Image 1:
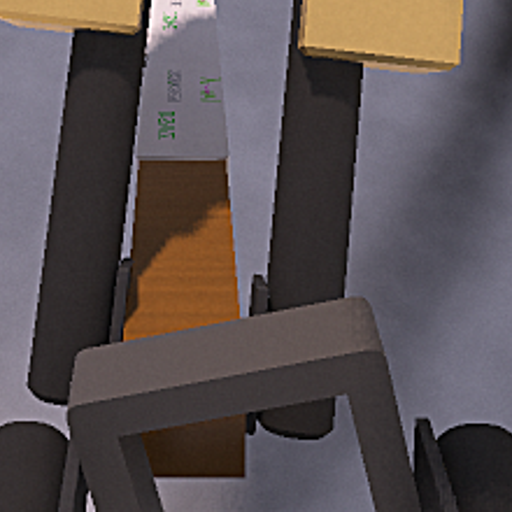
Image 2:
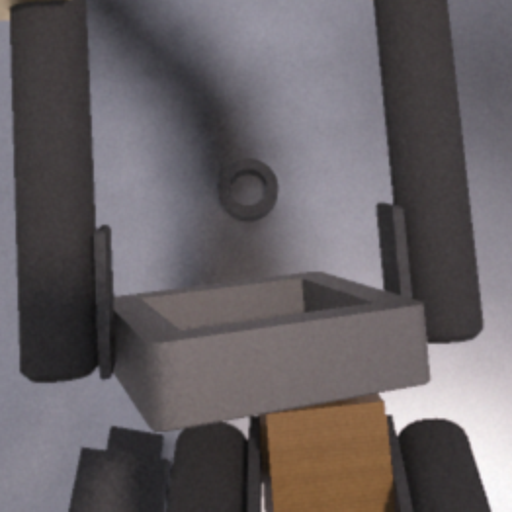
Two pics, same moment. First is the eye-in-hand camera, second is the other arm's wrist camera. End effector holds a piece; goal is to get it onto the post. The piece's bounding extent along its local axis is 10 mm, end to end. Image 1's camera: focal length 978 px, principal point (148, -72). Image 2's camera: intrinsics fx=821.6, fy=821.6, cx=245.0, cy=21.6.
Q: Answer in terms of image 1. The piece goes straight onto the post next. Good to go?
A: No. Turn the piece 13° clockwise, as seen from its rear end. Move the piece 9 mm to the left. Then guide it straight on.
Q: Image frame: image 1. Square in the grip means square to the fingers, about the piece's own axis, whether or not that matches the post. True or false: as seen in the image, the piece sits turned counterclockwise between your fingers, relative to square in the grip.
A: True
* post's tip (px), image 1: (183, 427)
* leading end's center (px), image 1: (251, 445)
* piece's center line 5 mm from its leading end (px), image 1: (254, 476)
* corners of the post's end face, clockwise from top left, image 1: (119, 375), (245, 375), (245, 478), (124, 478)
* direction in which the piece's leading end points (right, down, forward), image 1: [0.04, -0.25, 0.97]
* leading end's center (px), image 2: (254, 372)
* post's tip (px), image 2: (315, 390)
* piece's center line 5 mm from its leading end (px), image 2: (252, 335)
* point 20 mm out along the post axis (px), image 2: (303, 246)
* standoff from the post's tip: 3 mm
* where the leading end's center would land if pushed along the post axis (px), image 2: (256, 398)
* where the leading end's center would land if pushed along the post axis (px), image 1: (249, 424)
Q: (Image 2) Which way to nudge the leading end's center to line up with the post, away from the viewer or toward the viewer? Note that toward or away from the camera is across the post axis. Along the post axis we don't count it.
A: away
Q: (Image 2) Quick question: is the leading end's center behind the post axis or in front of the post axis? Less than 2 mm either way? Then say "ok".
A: ok
